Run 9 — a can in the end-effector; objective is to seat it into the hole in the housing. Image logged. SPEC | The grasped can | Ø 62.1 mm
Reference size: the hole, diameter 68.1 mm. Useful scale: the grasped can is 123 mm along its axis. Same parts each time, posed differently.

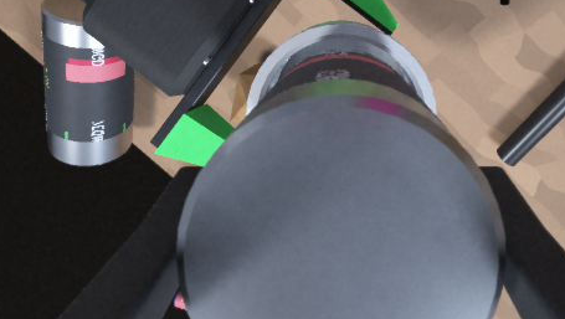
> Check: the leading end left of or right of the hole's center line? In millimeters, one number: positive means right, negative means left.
0
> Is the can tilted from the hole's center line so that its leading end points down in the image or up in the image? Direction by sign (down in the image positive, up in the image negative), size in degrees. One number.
0

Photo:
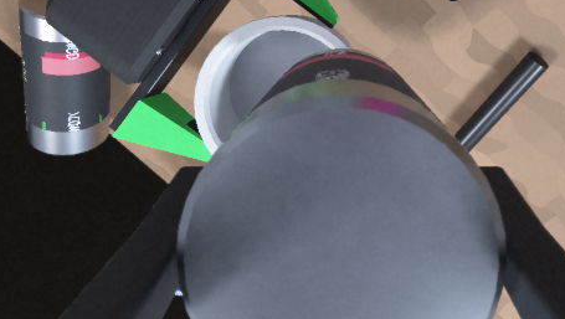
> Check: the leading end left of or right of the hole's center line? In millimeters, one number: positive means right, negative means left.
28
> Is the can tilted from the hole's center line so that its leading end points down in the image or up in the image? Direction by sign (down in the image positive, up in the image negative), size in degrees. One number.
0

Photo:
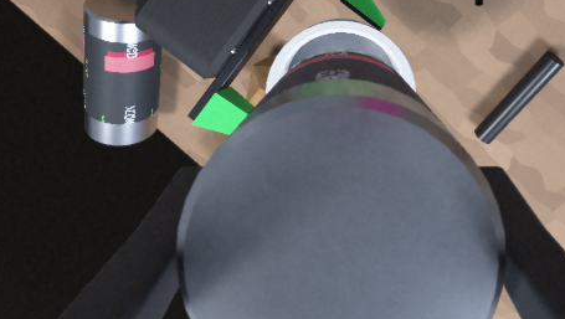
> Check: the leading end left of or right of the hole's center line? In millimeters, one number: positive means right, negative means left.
1
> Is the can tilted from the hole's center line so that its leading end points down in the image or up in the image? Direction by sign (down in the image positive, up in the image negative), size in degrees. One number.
0

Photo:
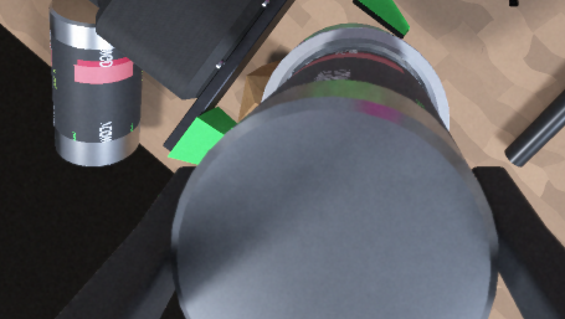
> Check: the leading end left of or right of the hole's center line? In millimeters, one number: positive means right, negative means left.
0
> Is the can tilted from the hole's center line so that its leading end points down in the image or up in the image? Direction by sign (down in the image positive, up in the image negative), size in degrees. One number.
0
